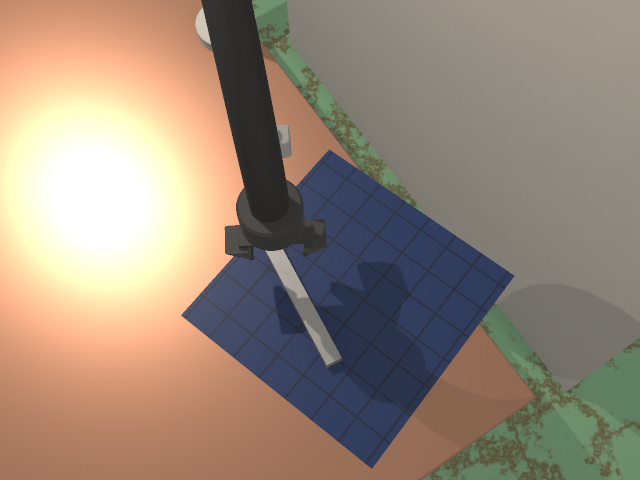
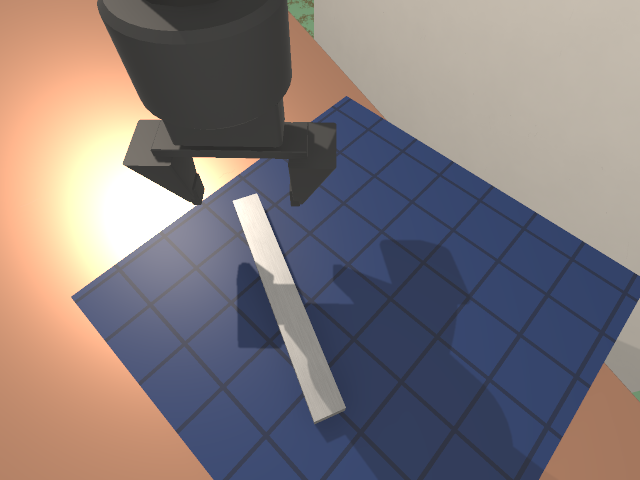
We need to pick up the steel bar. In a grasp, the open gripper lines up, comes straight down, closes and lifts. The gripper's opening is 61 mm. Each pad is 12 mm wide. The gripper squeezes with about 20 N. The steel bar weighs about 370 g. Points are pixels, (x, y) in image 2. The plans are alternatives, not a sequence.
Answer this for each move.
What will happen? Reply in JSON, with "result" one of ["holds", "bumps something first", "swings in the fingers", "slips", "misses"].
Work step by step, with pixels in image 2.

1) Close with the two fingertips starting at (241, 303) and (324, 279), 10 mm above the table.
Way in: clear.
The fingers overlap it by 4 mm from their tips.
Width at the pads: 21 mm
Once gripped, the pads press on it head-on.
Weight: about 370 g
Center of mass: (281, 293), 1 mm horizontally from the middle of where it's gripped
The pads can hold that.
Answer: {"result": "holds"}

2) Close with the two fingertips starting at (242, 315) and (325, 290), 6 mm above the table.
Way in: clear.
The fingers overlap it by 7 mm from their tips.
Width at the pads: 21 mm
Once gripped, the pads press on it head-on.
Weight: about 370 g
Center of mass: (281, 293), 8 mm horizontally from the middle of where it's gripped
The pads can hold that.
Answer: {"result": "holds"}

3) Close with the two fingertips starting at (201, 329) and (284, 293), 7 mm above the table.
Way in: a finger hits the steel bar at (281, 282).
Answer: {"result": "bumps something first"}
